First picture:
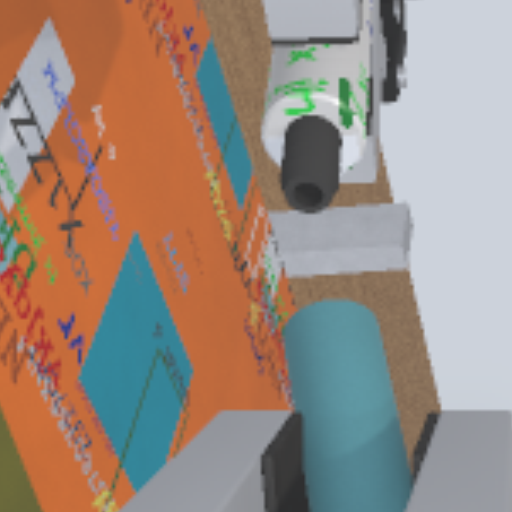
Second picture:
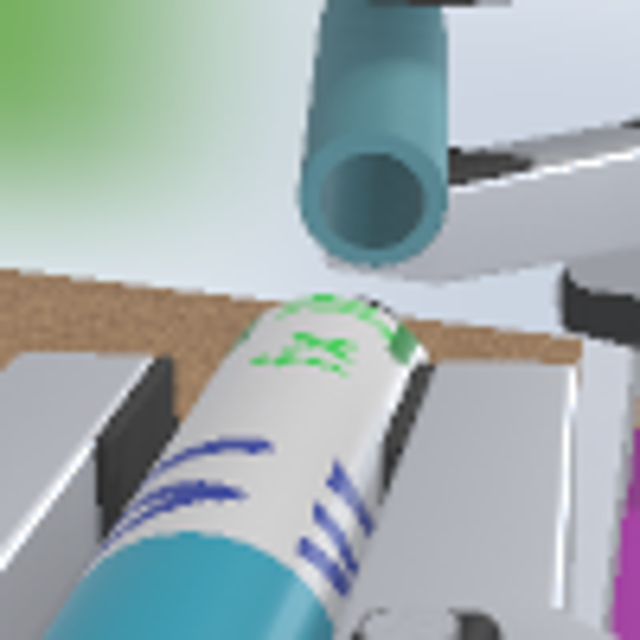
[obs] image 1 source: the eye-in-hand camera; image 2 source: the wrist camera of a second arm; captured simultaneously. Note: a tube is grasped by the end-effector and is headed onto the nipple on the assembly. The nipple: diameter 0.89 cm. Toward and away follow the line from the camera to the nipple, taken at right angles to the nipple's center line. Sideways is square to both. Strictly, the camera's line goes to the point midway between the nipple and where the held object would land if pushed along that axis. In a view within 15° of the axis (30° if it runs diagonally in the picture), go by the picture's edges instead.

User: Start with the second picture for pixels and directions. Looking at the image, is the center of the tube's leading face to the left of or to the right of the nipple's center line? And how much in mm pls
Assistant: Left, 4.5 mm
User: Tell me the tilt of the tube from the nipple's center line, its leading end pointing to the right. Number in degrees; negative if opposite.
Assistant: 10
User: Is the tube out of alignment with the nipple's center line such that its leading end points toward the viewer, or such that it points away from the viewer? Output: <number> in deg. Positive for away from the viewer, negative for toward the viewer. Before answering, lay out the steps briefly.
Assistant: Leading end at (372, 201)
30 mm back along its center line: (380, 78)
If it were straight, that would be at (415, 128)
The difference has a component of 28.0 px toward the viewer
At about 9.82 px/mm, that's 28.0 / 9.82 = 2.9 mm
Its rear end leans asin(2.9 / 30) = 6° that way, so its leading end points away from the viewer
Answer: 6
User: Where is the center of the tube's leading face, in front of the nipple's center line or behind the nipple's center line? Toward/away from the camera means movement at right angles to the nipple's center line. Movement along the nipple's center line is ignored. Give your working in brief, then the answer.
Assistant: The second picture: leading end at (372, 201), nipple at (361, 340)
The first picture: leading end at (330, 331), nipple at (308, 194)
Let g be the gap along the axis, d the offset away from the second picture's camera, and s the offset to the right in the second picture
s ≈ -4.5 mm
In the second picture it looks 11.5 mm out along the axis: 0.33 g - 0.94 d - 0.03 s = 11.5
In the first picture it looks 17.9 mm out along the axis: 0.6 g + 0.53 d - 0.6 s = 17.9
Solving: g = 27.5 mm, d = -2.4 mm
Answer: In front
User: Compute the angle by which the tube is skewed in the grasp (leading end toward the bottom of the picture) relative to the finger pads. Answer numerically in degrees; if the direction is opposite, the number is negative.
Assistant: 15
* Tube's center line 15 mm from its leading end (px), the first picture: (346, 416)
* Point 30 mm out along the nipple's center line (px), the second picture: (410, 241)
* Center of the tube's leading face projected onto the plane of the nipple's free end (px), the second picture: (322, 287)
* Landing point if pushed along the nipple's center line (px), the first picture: (339, 209)
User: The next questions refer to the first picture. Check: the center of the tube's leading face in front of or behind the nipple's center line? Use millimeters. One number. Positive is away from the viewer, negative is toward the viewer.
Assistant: 2.0
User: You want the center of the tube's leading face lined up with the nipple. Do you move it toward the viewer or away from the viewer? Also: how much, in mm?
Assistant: Toward, 2.0 mm
